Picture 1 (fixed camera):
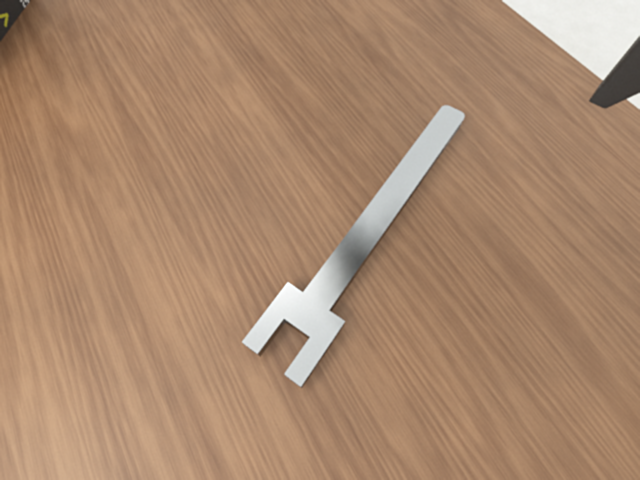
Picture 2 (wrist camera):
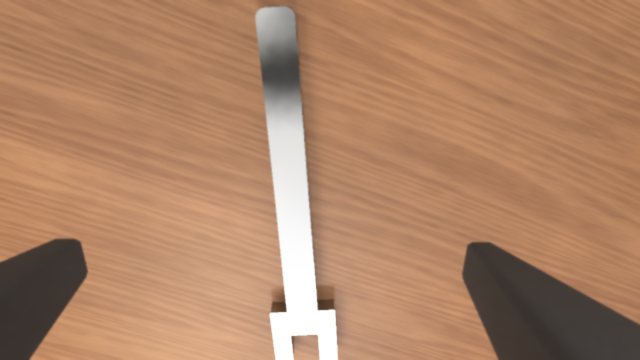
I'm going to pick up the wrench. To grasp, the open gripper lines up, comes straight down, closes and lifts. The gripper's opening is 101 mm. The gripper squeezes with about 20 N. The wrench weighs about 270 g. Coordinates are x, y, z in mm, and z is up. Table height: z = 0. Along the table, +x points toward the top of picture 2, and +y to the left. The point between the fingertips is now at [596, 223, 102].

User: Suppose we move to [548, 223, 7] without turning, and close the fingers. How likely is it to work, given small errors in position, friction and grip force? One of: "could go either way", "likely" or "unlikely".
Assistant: could go either way

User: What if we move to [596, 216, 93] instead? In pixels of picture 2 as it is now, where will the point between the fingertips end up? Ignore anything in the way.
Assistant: [303, 239]

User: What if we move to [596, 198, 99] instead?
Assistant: [368, 252]
